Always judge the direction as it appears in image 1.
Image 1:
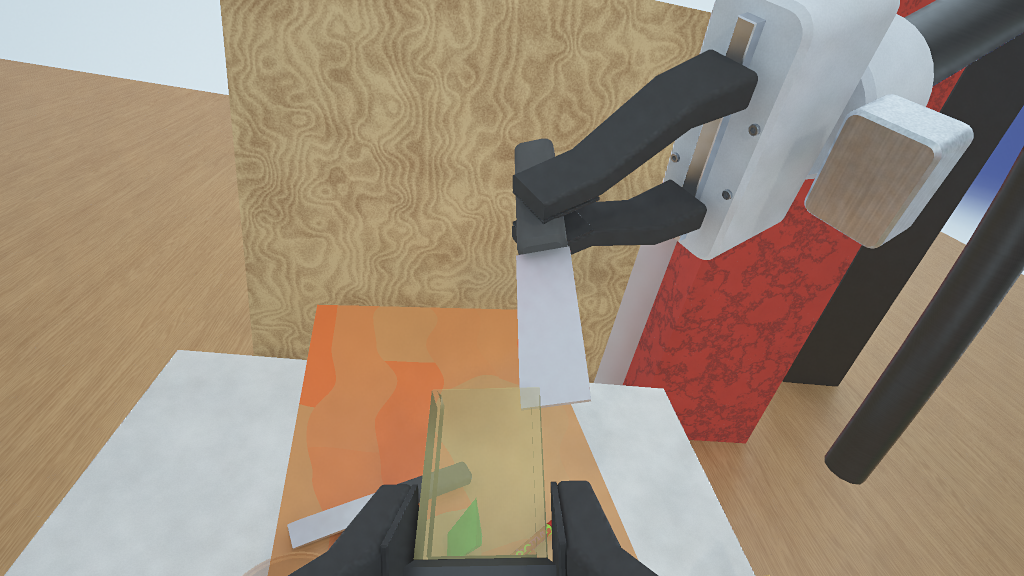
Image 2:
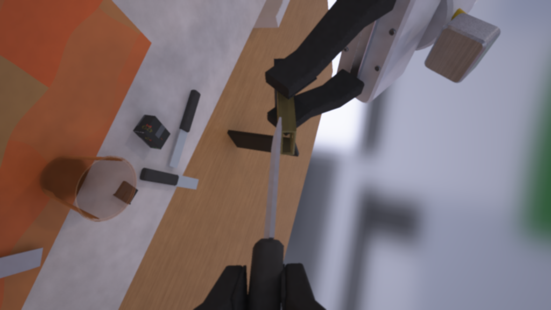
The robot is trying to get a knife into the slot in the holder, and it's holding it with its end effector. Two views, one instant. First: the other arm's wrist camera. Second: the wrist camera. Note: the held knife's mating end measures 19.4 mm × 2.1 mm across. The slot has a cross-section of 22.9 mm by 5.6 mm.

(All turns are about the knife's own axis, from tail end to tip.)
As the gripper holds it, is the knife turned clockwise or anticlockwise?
Anticlockwise
